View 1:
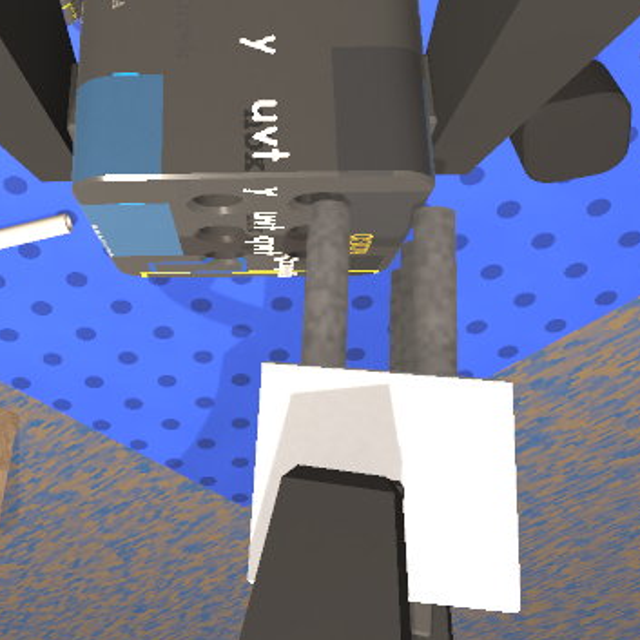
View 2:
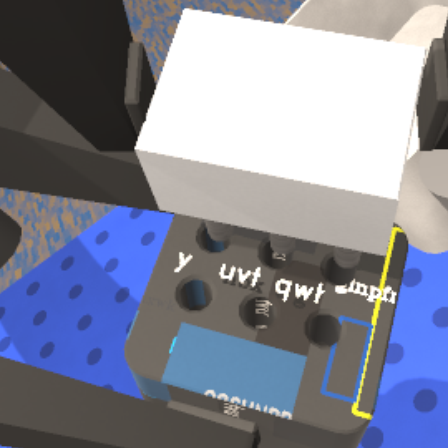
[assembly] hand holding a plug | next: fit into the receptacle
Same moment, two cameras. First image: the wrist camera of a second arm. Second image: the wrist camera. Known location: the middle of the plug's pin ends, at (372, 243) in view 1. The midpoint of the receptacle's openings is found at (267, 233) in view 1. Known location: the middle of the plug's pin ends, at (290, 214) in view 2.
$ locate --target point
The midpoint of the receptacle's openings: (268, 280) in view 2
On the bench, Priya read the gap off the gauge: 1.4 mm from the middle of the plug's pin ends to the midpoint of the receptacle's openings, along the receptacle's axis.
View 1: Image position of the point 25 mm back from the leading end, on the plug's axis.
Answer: (368, 441)

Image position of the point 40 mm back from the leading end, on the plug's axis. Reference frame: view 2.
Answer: (284, 100)

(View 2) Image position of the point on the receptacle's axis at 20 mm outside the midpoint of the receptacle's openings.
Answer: (270, 230)

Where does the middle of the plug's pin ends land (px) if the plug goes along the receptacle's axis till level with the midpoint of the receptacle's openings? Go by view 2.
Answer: (290, 217)

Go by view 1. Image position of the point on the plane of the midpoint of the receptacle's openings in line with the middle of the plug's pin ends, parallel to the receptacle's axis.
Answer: (372, 233)

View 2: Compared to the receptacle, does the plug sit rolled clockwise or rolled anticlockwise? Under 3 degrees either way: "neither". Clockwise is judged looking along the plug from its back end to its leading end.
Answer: neither

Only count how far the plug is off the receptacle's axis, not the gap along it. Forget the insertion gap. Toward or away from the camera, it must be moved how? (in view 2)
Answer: Toward the camera

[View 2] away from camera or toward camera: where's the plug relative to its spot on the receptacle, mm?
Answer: away from camera, 13.3 mm

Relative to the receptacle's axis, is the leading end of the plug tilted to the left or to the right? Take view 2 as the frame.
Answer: Right

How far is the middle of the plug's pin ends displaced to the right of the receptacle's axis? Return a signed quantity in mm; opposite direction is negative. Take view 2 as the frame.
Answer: 3.2

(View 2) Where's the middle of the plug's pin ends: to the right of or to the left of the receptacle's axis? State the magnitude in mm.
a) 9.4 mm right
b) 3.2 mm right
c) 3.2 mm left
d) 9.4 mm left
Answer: b

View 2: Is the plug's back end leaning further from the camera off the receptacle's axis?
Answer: No

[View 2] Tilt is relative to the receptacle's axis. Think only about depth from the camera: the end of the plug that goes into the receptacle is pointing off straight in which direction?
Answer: Away from the camera

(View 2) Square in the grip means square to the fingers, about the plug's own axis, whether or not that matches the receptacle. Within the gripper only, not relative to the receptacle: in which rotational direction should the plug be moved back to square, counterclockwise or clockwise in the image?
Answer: Counterclockwise

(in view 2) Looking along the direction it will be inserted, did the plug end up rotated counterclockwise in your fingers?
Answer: No
